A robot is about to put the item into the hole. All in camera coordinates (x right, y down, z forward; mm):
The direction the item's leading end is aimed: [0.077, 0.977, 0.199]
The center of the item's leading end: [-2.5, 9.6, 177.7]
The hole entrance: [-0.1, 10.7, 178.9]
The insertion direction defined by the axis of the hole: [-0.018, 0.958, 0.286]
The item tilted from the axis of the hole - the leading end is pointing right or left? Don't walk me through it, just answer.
right

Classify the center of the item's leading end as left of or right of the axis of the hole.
left

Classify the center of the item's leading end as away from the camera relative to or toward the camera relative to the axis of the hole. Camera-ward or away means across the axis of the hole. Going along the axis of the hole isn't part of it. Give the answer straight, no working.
toward

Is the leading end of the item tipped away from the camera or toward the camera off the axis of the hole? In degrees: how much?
toward, 5.1°
